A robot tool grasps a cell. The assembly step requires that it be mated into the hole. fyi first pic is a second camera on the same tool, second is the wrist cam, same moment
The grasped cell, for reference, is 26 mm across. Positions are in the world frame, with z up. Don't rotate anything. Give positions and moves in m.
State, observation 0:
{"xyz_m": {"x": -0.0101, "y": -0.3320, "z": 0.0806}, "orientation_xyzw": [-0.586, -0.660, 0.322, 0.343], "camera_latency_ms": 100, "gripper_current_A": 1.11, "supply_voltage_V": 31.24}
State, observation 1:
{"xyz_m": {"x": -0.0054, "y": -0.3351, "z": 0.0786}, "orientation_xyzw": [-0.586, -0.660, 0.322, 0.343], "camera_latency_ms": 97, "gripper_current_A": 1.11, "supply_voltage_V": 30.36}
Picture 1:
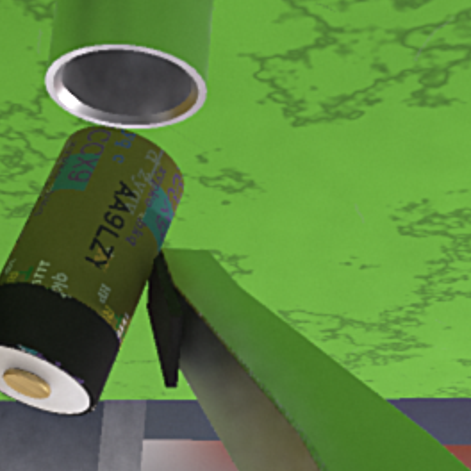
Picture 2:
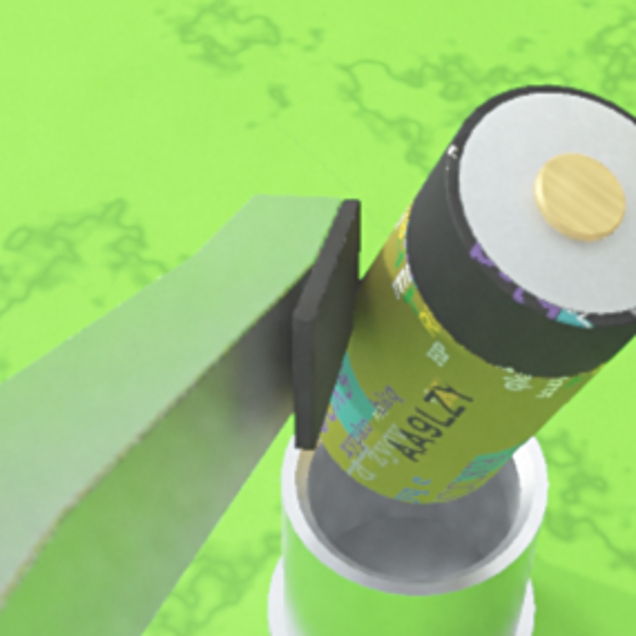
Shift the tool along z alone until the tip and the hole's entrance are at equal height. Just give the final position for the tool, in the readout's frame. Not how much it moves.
{"x": -0.0054, "y": -0.3351, "z": 0.0598}
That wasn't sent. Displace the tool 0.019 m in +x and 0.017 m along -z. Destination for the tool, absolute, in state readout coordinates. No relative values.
{"x": 0.0136, "y": -0.3351, "z": 0.0616}
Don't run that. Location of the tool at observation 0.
{"x": -0.0101, "y": -0.3320, "z": 0.0806}
